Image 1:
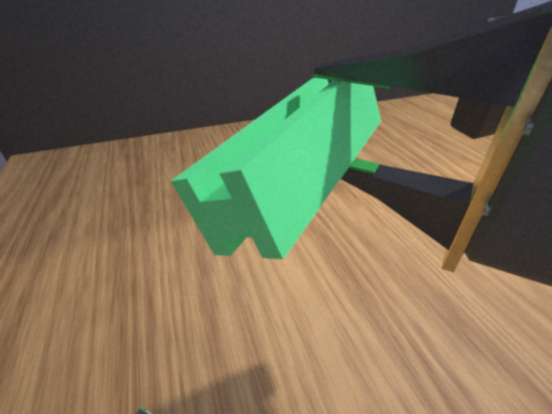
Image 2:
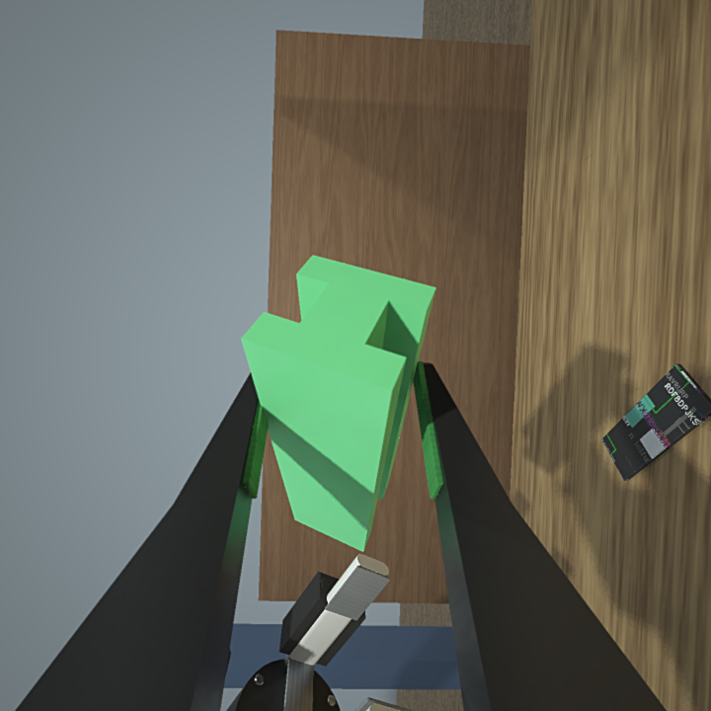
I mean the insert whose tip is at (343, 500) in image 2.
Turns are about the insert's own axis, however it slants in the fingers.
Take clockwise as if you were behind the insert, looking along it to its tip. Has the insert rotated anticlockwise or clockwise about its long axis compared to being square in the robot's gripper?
clockwise

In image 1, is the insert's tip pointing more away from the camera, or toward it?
toward

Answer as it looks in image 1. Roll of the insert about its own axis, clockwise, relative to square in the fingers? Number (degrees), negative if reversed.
-23.2

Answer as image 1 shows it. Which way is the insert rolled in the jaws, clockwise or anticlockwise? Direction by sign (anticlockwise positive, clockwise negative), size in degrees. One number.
23.2

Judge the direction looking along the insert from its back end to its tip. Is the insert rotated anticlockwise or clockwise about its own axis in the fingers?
clockwise
